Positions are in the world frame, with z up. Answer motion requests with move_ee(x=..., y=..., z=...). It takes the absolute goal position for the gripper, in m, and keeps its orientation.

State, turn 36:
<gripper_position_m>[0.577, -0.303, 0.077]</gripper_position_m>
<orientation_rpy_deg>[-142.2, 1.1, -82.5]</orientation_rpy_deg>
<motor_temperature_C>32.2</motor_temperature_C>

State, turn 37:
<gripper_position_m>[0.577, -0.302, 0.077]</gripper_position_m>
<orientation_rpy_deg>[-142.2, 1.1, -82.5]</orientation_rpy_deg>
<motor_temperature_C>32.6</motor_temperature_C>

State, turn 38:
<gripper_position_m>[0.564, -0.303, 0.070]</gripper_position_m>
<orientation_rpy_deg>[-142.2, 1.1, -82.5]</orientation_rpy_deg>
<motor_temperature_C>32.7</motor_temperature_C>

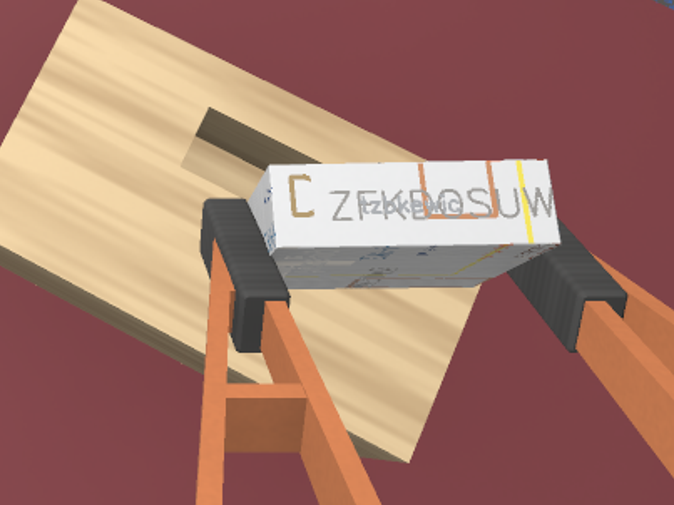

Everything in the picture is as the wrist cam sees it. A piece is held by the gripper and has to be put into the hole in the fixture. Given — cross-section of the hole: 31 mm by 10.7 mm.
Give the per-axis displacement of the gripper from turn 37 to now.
[-0.013, -0.001, -0.007]
